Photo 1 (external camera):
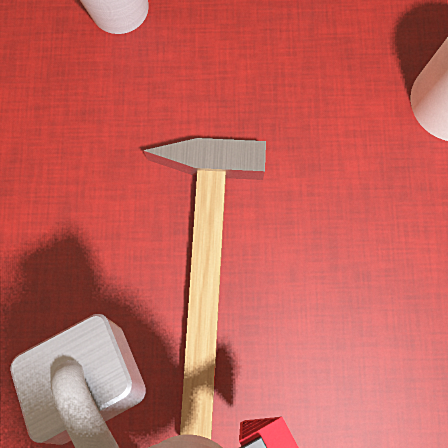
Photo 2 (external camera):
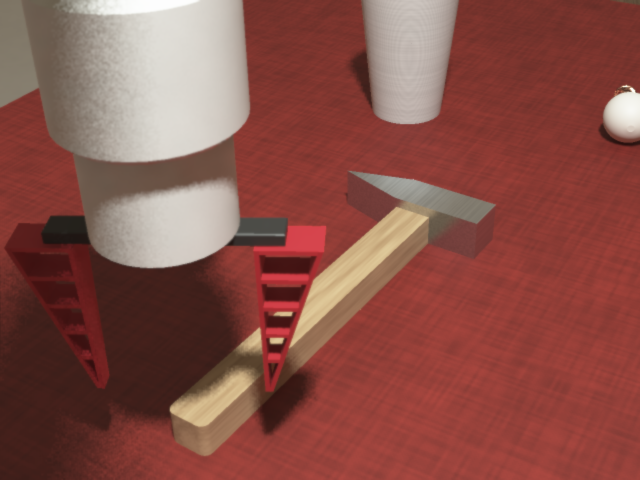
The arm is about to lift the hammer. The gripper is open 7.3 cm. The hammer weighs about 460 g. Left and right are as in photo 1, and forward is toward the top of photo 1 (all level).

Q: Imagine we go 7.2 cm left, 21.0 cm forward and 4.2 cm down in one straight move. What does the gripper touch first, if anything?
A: The hammer
